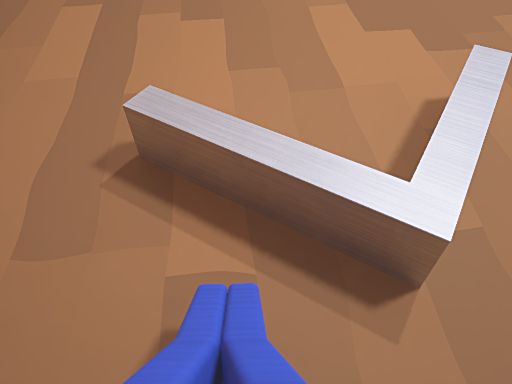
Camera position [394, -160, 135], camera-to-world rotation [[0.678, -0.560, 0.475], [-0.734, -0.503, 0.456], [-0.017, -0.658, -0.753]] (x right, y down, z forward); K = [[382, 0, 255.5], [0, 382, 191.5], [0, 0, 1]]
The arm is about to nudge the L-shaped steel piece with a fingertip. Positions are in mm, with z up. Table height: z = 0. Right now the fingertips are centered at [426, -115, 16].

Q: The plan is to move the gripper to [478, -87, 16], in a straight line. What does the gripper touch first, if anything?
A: The L-shaped steel piece

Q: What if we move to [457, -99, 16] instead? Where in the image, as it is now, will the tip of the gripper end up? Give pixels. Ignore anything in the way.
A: [255, 225]

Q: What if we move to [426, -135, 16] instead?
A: [275, 350]

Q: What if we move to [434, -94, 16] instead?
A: [202, 256]
